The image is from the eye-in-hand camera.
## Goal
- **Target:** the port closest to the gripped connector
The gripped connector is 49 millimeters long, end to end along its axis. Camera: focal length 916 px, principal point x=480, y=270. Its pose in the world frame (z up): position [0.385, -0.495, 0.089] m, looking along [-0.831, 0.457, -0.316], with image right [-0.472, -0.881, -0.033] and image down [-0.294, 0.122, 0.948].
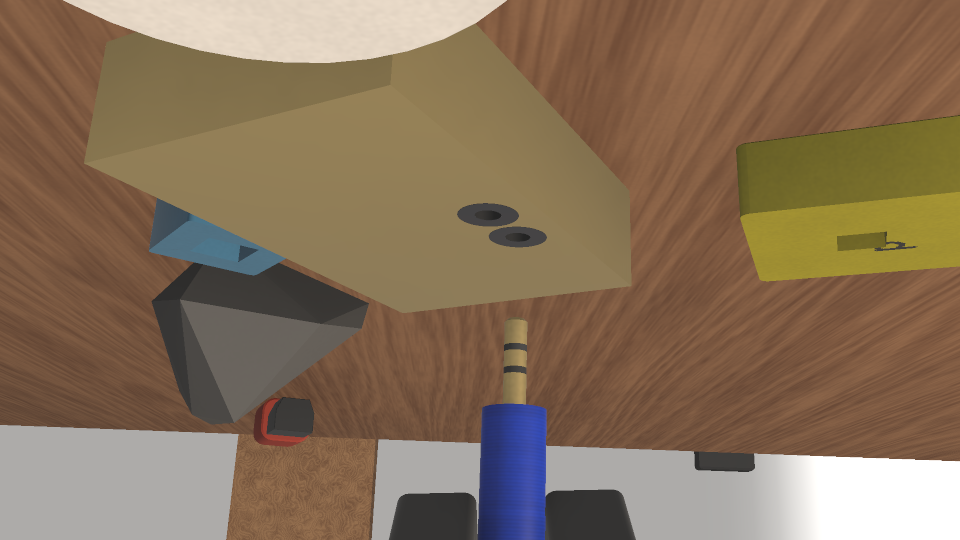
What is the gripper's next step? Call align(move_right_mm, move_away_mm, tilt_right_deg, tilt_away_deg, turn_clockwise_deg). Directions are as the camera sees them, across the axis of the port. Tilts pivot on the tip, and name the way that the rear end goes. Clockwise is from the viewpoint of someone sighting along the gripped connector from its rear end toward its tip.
align(0.0, -0.2, 0, 0, 0)
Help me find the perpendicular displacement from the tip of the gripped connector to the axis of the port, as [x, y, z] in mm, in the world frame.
[0.2, -0.1, 0.0]
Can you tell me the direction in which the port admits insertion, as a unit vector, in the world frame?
[0.00, 0.00, -1.00]
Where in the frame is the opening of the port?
x=517, y=237
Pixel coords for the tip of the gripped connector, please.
x=516, y=319
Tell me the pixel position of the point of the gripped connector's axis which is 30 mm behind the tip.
x=511, y=520
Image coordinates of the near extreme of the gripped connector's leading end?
x=516, y=317
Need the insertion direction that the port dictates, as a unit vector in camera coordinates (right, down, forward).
[0.03, -0.95, 0.32]
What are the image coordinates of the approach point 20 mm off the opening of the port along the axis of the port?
x=515, y=360
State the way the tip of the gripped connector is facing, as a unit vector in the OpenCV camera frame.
[0.03, -0.95, 0.32]
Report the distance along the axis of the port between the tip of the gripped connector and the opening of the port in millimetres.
13 mm
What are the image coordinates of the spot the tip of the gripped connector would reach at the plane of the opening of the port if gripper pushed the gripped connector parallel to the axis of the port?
x=517, y=237
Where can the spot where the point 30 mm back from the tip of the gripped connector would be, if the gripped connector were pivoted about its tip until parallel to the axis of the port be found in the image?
x=511, y=520
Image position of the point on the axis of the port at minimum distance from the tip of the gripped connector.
x=515, y=318
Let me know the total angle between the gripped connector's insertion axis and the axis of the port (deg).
0°
